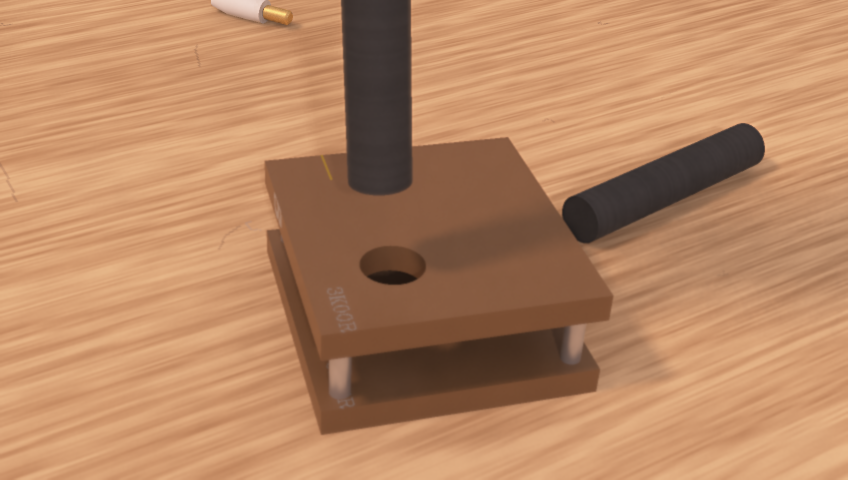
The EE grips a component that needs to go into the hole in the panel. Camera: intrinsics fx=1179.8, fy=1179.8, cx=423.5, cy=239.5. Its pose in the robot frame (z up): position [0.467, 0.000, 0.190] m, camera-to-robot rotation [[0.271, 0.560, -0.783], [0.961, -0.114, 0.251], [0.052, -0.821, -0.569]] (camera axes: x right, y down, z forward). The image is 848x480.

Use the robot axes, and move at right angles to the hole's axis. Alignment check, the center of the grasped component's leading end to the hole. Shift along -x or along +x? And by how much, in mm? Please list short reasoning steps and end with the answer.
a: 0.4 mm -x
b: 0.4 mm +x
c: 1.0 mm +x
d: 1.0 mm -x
Move right ≈ 3.6 mm, along [0.27, 0.96, 0.00]
Move to the far side ≈ 0.0 mm, along [-0.96, 0.27, 0.00]
x: 3.6 × 0.27 + 0.0 × -0.96 = 1.0 mm
So: c
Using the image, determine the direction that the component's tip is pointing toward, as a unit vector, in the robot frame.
[0.11, 0.02, -0.99]
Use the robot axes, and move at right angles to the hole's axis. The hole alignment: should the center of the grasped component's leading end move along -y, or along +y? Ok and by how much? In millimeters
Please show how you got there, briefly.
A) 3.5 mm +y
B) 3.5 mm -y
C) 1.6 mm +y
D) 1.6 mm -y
Move right ≈ 3.6 mm, along [0.27, 0.96, 0.00]
Move to the far side ≈ 0.0 mm, along [-0.96, 0.27, 0.00]
y: 3.6 × 0.96 + 0.0 × 0.27 = 3.5 mm
So: A
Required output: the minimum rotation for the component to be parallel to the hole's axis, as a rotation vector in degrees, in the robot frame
[-1, 6, 0]
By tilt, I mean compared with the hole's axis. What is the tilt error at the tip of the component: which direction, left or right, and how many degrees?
Right, 3°
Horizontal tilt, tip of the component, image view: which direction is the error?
Right
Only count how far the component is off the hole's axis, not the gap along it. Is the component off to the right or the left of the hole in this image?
The left
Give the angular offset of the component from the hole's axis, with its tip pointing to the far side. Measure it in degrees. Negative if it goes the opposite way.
-6
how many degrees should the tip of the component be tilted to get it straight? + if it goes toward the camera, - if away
-6°
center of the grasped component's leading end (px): (380, 180)
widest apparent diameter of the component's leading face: 64 px
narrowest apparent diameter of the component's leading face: 28 px
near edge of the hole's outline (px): (392, 285)
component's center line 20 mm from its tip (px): (378, 96)
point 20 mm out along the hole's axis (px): (396, 192)
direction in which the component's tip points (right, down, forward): [0.00, 0.88, 0.48]
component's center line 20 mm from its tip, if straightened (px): (383, 100)
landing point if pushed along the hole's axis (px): (377, 264)
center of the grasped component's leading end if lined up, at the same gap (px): (396, 181)
